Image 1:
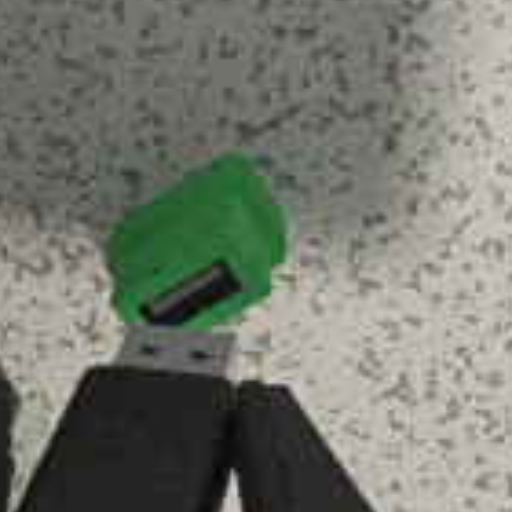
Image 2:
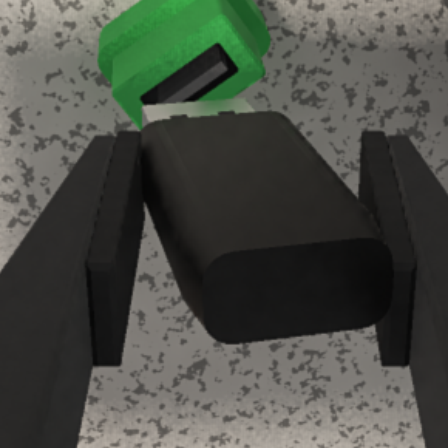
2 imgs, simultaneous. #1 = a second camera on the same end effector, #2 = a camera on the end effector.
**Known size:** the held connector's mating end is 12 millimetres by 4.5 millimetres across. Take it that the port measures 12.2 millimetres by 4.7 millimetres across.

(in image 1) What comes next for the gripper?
Swing the held connector's rear end 7.0° right and 4.6° to the near side, pivoting on its tip. Roll it 34.6° counterclockwise, as seen from its rear end. Then push it straight in.
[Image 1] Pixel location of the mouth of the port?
(189, 299)
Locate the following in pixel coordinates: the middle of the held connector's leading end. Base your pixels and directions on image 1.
(183, 345)
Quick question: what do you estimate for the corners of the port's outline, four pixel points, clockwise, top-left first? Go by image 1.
(135, 308), (222, 257), (244, 288), (157, 339)
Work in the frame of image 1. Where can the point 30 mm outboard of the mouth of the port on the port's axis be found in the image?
(173, 426)
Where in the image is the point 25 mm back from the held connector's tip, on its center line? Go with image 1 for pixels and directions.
(133, 479)
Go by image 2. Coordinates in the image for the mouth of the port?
(189, 84)
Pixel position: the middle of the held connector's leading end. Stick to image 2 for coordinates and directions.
(194, 120)
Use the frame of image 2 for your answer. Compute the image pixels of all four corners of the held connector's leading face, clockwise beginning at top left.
(141, 105), (245, 97), (246, 134), (143, 143)
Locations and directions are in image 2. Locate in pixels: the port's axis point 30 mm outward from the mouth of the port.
(203, 185)
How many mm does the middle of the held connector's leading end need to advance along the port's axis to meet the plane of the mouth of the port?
12 mm
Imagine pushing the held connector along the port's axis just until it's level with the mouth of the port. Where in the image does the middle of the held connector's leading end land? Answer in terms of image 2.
(189, 83)
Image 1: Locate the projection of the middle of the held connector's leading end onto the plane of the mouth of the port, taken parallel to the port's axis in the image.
(189, 299)
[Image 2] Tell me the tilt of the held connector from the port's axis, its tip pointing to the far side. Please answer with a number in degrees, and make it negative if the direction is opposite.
3.1
